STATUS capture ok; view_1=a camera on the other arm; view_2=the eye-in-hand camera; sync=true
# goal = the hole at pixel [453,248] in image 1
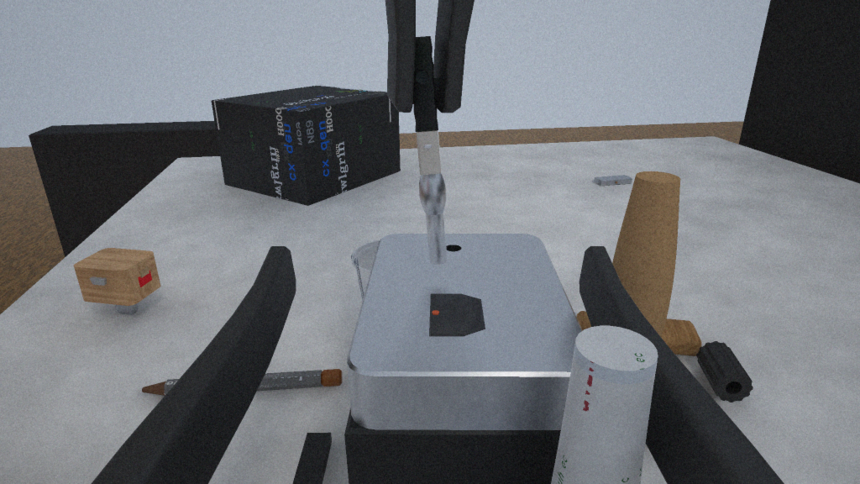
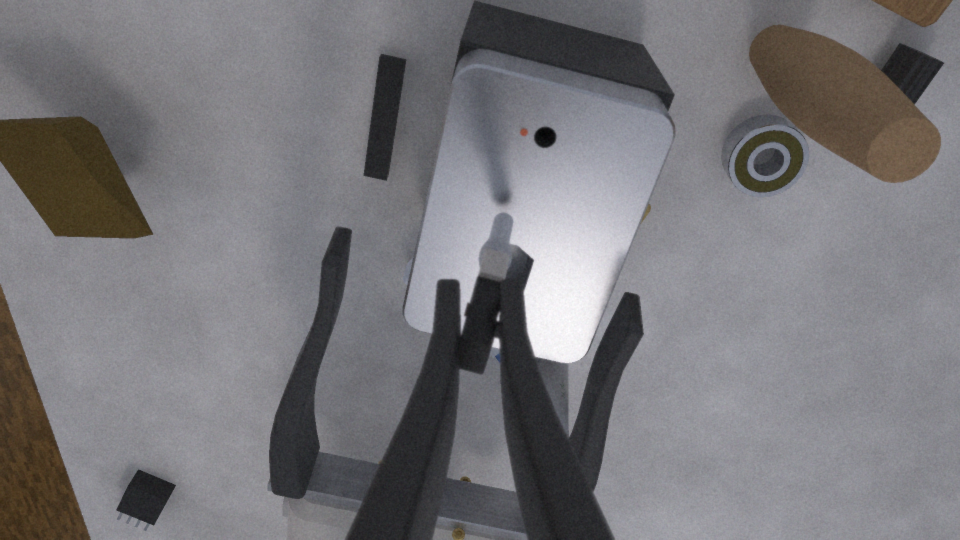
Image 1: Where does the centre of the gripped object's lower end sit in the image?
[438, 261]
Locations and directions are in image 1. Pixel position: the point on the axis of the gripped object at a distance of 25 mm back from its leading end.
[431, 182]
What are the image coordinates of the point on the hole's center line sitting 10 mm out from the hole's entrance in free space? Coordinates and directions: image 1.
[453, 221]
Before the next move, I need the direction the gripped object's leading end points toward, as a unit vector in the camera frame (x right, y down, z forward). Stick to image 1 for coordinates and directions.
[0.08, 0.93, 0.35]
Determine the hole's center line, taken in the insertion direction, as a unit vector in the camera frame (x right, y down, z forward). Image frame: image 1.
[0.00, 0.92, 0.39]
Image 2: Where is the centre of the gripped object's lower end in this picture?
[503, 221]
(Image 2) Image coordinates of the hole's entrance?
[545, 137]
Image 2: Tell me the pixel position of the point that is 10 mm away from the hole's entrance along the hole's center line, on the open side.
[546, 151]
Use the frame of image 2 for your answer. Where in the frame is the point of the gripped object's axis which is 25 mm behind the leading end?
[494, 262]
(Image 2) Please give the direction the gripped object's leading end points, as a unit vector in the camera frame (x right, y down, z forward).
[0.12, -0.46, 0.88]
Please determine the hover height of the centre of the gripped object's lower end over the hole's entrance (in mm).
6.0 mm
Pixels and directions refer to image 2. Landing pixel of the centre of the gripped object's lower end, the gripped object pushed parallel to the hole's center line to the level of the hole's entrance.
[504, 211]
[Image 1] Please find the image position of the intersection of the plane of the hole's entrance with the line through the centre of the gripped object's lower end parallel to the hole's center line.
[438, 278]
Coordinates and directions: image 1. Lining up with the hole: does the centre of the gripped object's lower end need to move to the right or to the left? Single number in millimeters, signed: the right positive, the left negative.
+4.8
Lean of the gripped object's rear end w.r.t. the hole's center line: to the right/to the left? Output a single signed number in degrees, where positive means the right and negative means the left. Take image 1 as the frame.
-5
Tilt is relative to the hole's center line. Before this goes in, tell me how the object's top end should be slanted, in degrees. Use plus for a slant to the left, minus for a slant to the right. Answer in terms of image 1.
-5°
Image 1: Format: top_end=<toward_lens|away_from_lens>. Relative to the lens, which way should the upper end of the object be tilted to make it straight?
top_end=toward_lens
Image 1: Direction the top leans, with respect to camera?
Away from the camera.
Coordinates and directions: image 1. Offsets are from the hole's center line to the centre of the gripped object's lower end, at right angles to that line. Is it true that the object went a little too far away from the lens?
No
